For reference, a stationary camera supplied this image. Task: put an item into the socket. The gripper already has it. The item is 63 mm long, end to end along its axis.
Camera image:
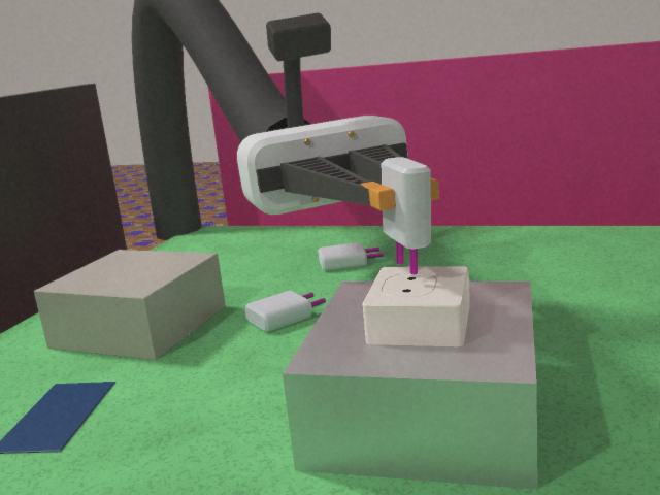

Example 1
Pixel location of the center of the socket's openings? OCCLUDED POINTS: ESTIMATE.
(409, 284)
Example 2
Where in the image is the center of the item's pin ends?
(406, 268)
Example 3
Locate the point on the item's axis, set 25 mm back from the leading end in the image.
(406, 227)
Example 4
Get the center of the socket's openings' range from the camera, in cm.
39.4 cm
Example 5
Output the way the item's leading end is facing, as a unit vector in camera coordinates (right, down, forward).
[0.05, 0.95, 0.30]
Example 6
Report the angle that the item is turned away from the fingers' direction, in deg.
93
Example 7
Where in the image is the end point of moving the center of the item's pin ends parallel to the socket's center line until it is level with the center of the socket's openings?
(407, 279)
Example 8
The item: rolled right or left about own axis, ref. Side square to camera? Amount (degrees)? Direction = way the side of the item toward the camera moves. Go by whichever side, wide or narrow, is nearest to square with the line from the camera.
25 degrees right
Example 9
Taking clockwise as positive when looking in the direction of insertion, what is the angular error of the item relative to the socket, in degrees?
-33°
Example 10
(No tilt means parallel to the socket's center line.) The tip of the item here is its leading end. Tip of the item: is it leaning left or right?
Left.
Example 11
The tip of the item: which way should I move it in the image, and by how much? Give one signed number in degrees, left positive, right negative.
-3°
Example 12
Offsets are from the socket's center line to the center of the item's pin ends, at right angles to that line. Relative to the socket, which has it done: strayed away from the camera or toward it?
away
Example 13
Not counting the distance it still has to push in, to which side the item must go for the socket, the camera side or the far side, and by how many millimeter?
To the camera side, 8 mm.
